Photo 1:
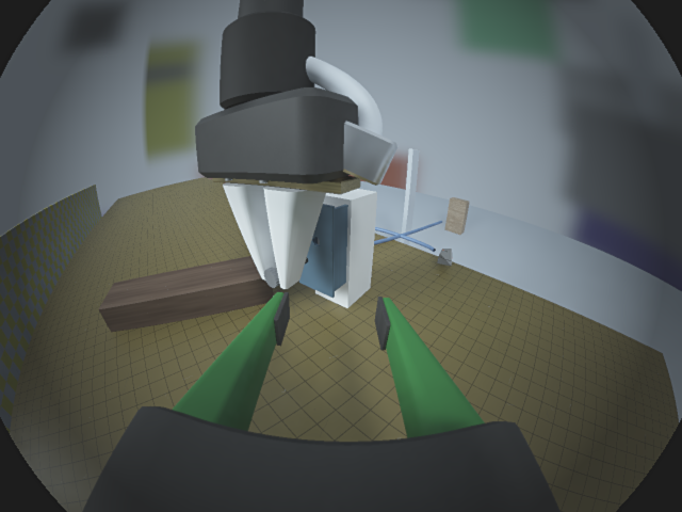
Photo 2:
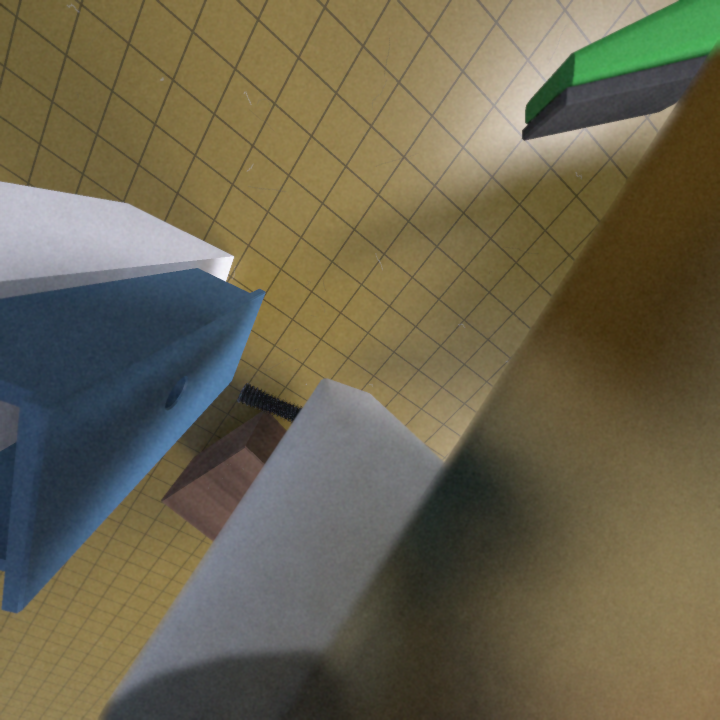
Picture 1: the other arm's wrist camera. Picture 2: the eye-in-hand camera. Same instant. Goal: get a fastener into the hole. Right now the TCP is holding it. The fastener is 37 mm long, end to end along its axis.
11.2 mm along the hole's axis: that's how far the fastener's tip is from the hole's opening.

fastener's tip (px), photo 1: (305, 259)
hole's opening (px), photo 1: (316, 241)
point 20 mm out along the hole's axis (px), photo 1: (298, 250)
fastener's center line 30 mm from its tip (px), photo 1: (277, 274)
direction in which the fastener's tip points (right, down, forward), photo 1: [0.59, -0.33, 0.74]
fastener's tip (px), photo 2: (242, 392)
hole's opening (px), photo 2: (177, 393)
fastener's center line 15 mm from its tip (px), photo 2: (293, 413)
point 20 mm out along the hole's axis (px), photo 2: (260, 426)
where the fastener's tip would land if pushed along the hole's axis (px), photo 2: (202, 375)
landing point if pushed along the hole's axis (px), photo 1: (315, 254)
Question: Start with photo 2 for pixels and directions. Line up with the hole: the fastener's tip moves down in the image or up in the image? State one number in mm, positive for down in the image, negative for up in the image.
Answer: 6.0
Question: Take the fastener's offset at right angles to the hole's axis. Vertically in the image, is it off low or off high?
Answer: High
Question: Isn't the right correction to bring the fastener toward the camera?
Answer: Yes
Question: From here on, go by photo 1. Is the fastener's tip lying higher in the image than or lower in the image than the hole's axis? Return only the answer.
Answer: lower
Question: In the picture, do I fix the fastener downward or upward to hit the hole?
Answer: Fix it upward in the picture.
